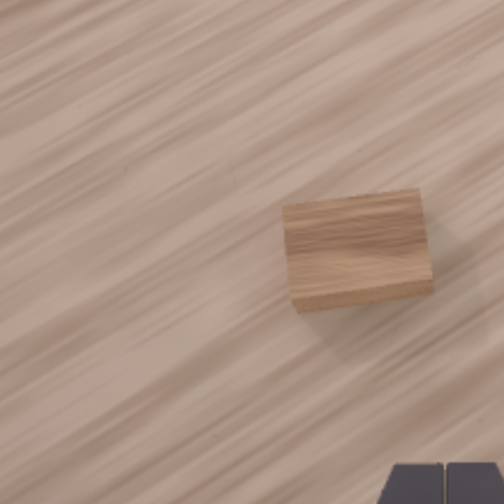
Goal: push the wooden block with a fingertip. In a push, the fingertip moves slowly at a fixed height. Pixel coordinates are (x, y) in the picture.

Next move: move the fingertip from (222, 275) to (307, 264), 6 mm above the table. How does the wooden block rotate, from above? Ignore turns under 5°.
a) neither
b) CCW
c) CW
a
